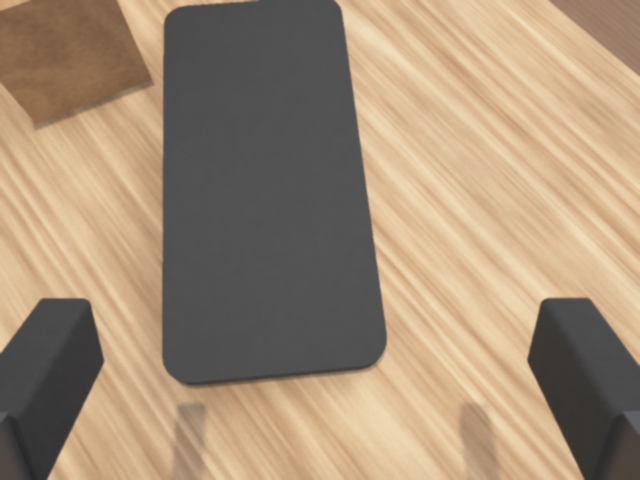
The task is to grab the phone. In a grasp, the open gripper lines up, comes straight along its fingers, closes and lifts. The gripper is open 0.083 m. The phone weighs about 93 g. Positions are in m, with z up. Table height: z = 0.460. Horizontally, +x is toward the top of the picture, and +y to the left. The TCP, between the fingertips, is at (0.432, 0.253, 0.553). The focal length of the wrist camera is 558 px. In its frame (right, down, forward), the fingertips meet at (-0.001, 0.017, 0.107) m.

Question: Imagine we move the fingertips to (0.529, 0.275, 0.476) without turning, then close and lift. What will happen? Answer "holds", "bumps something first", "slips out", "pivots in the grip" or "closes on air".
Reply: closes on air

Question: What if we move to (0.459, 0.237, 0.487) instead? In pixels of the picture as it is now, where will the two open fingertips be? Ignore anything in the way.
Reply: (238, 287) and (497, 287)
